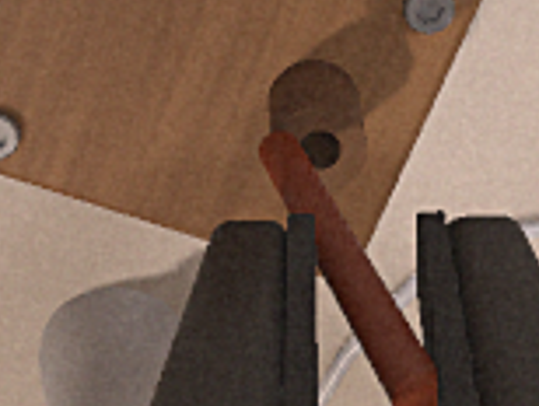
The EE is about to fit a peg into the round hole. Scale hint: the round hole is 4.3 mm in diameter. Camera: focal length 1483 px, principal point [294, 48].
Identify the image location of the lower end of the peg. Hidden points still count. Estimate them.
[277, 148]

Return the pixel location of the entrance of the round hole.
[319, 150]

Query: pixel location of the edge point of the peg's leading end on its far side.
[279, 167]

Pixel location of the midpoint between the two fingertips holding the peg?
[366, 251]

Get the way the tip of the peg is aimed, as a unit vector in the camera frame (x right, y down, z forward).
[-0.24, -0.34, 0.91]

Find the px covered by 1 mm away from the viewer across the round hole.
9.0

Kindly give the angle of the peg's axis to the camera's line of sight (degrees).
27.5°

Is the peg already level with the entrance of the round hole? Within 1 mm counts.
yes

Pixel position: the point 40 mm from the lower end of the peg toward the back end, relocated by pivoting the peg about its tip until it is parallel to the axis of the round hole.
[294, 385]

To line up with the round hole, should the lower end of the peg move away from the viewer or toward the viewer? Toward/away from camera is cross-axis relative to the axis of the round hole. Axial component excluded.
away

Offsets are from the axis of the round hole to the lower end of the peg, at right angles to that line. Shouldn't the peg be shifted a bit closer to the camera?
No

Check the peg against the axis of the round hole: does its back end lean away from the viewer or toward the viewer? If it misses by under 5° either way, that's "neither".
neither

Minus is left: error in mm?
-4 mm

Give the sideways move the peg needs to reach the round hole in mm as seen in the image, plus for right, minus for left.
+4 mm

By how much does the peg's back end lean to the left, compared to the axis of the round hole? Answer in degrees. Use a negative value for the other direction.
-11.7

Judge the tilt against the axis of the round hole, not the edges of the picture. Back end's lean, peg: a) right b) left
a
